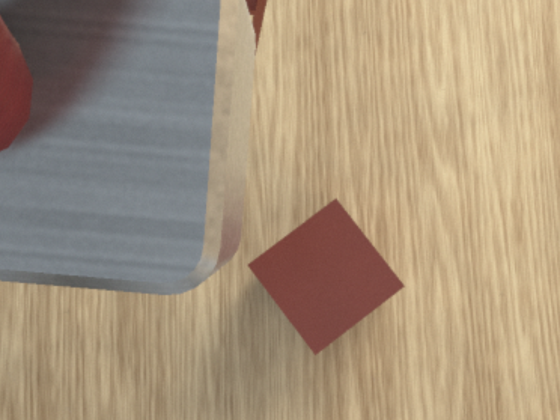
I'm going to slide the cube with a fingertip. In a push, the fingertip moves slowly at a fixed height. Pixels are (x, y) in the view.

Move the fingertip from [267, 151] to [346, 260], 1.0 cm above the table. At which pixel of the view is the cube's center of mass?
[323, 279]

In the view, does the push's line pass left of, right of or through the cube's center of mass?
Right of it

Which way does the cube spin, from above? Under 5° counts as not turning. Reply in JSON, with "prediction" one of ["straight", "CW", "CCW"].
{"prediction": "CW"}
